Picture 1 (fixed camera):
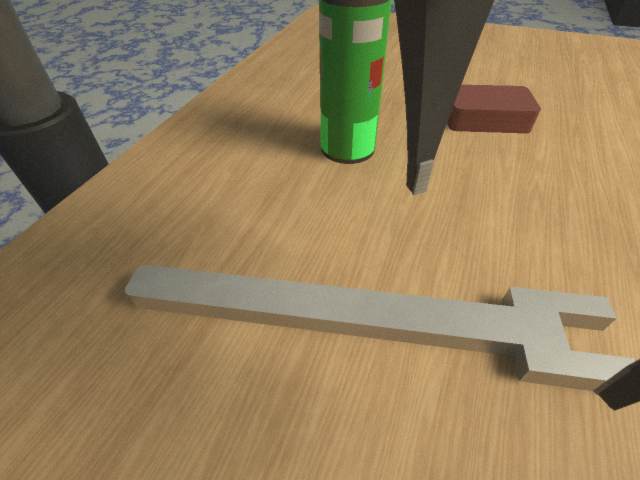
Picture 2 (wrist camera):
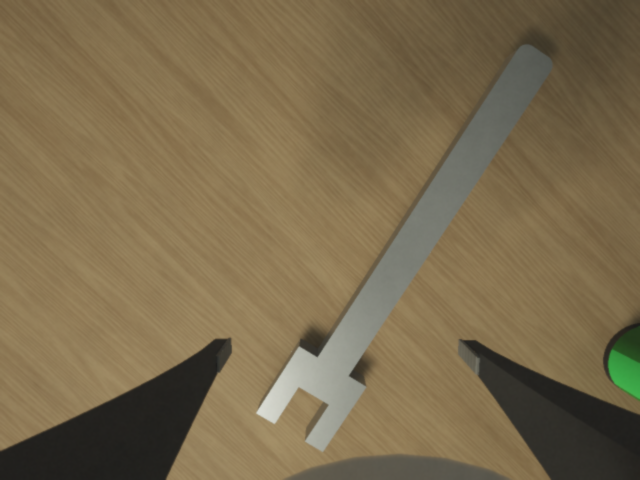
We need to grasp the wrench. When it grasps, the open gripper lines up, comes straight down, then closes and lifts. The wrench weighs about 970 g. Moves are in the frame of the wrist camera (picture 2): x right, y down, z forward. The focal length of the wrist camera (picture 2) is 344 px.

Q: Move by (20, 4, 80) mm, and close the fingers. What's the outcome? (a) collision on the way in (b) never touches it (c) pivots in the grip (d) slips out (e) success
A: c

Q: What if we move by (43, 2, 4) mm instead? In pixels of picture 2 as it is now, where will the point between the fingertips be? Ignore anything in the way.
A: (434, 347)

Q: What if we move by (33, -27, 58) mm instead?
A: (389, 275)

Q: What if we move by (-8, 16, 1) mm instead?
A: (328, 380)

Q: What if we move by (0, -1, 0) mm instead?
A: (344, 342)

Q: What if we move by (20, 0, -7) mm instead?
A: (389, 350)

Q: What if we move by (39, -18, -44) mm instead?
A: (469, 332)

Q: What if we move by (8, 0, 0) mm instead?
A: (362, 345)

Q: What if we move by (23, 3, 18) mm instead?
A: (387, 340)
